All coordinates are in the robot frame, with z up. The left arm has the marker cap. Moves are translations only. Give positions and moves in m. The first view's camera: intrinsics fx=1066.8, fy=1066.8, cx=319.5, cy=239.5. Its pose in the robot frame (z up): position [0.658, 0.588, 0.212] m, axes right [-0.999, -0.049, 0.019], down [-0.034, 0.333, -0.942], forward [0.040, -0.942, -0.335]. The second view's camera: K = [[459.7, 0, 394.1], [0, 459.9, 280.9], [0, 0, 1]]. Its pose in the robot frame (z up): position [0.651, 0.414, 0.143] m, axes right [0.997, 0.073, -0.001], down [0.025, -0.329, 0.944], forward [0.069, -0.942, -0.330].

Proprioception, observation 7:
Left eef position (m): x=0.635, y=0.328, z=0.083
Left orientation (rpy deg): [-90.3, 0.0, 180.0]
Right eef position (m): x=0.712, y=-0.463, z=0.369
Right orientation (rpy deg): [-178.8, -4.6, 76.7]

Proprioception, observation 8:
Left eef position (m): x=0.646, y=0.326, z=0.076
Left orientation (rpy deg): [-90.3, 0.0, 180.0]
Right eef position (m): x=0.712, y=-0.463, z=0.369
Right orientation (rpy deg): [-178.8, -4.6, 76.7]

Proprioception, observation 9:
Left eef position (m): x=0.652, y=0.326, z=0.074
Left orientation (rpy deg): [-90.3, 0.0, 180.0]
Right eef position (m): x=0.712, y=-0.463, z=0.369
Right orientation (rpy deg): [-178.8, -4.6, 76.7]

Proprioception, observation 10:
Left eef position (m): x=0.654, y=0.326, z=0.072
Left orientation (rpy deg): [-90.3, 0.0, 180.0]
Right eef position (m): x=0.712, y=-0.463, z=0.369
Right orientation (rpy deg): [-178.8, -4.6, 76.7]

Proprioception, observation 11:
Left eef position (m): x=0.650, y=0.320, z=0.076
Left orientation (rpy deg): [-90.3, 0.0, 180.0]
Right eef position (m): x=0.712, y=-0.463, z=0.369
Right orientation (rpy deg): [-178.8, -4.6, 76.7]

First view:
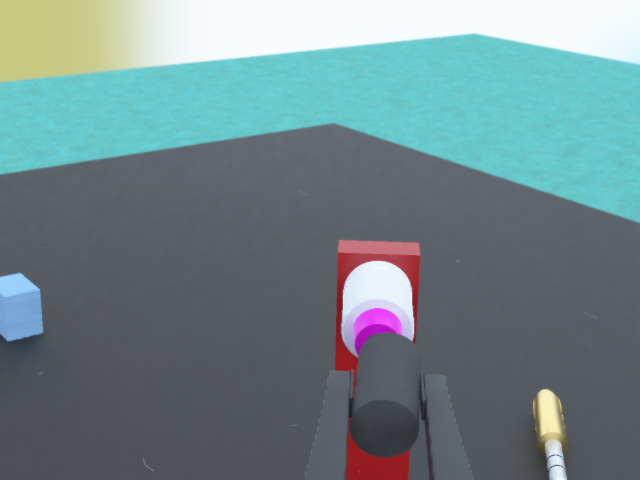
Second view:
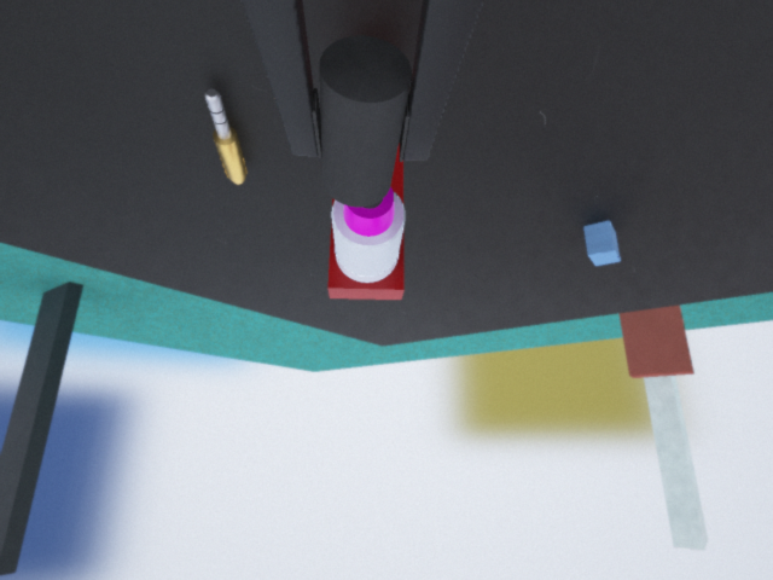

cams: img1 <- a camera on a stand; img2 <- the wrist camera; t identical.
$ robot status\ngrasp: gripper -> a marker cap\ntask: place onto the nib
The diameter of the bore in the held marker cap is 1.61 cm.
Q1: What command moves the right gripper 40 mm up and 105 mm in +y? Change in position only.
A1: x=0.000, y=0.105, z=0.040
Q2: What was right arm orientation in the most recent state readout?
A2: [-178.8, -4.6, 76.7]
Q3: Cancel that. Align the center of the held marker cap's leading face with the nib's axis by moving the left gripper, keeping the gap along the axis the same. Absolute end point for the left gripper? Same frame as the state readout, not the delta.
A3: x=0.653, y=0.320, z=0.077
